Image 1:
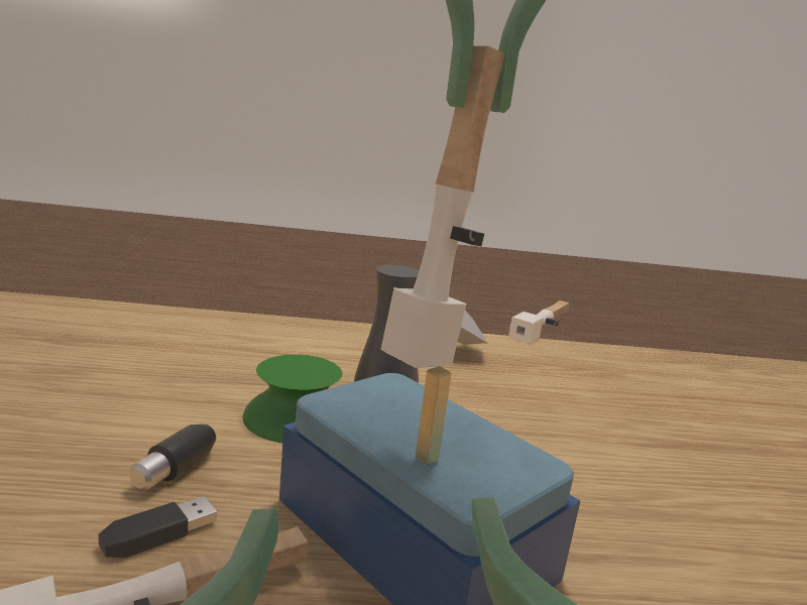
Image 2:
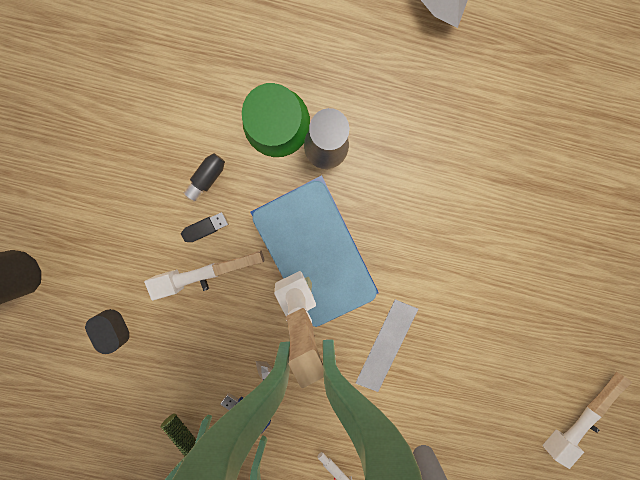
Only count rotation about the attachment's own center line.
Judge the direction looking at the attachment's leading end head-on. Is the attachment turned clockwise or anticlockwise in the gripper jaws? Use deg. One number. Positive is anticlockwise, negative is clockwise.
-22

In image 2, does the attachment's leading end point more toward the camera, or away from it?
Away
